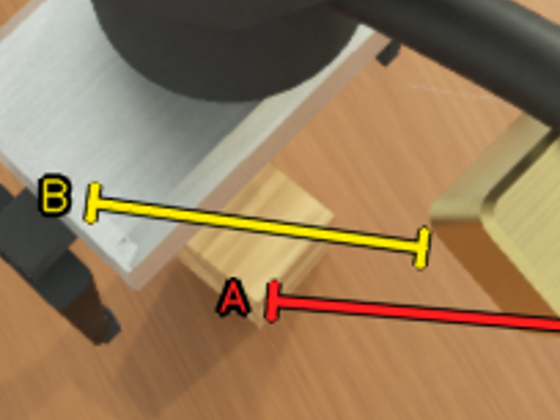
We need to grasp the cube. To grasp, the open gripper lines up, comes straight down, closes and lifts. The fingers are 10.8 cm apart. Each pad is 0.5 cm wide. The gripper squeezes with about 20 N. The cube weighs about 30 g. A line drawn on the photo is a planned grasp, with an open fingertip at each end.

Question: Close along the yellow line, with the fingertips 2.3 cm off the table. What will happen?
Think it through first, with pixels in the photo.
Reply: Open fingertips: (92, 202) and (422, 248)
Way in: clear.
The fingers overlap it by 1.4 cm from their tips.
Width at the pads: 4.6 cm
Once gripped, the pads press on it about 10° from head-on.
Weight: about 30 g
Center of mass: (253, 238), 0.4 cm horizontally from the middle of where it's gripped
The pads can hold that.
Answer: It's held firmly, and lifts cleanly.
